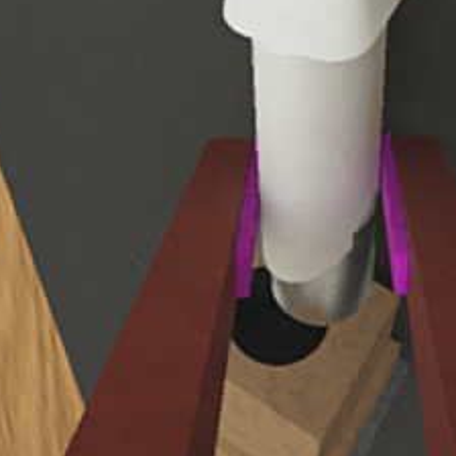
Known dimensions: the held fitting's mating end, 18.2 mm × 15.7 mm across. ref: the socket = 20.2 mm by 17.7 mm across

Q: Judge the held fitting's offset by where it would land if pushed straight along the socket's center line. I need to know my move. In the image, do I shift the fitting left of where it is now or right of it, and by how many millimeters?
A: Left of it, 6.2 mm
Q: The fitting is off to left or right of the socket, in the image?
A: Right
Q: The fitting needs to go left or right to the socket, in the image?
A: Left
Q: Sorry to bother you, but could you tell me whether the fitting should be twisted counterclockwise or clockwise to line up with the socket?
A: Clockwise
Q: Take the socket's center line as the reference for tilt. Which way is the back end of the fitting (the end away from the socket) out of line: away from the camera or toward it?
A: Away from the camera
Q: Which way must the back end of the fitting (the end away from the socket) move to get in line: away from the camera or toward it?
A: Toward it
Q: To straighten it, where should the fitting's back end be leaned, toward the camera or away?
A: It should be leaned toward the camera.
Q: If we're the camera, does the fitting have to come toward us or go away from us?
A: away from us
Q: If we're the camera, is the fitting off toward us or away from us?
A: toward us
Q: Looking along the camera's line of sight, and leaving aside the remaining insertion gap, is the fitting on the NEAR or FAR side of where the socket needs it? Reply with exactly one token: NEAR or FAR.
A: NEAR
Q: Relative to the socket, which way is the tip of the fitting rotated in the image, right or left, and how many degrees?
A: Right, 6 degrees
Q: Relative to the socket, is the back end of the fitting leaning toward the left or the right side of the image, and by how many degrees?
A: Toward the left side, 6 degrees
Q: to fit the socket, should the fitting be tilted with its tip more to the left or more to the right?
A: left
